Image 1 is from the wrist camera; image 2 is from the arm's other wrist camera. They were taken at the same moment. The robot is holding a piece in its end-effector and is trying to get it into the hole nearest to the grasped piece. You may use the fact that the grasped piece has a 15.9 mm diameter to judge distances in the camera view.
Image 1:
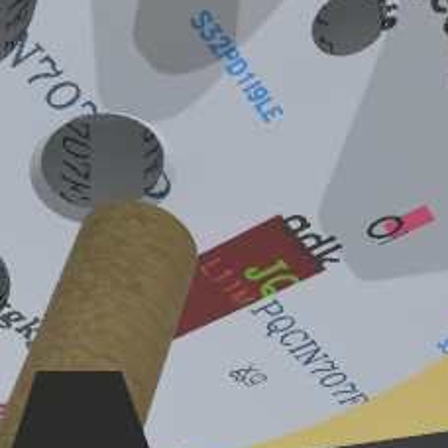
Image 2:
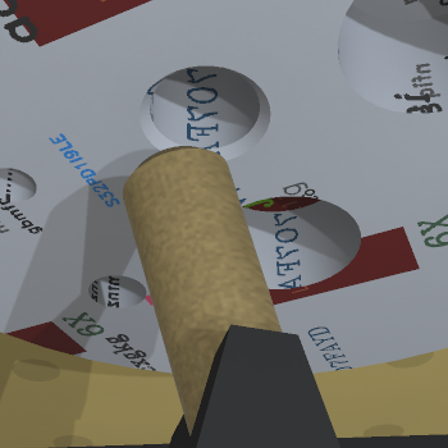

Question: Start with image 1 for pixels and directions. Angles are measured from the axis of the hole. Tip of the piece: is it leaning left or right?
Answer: Right.

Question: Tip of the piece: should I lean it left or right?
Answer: Left.

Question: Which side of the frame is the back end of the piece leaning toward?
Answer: Left

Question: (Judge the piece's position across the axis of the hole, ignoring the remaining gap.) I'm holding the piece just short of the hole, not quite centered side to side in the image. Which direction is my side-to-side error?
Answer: Rightward.

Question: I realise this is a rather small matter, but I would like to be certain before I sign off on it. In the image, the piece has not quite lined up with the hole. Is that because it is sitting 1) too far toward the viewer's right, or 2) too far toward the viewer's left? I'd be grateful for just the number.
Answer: 1

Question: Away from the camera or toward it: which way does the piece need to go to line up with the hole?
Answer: toward

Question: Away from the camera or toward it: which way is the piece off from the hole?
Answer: away

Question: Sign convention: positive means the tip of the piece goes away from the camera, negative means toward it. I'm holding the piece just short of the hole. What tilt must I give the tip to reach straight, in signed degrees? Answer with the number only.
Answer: -4.0

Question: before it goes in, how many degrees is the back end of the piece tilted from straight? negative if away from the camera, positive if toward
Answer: +4.0°

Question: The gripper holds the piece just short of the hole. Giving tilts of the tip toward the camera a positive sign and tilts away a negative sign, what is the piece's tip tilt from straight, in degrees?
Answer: -4.0°
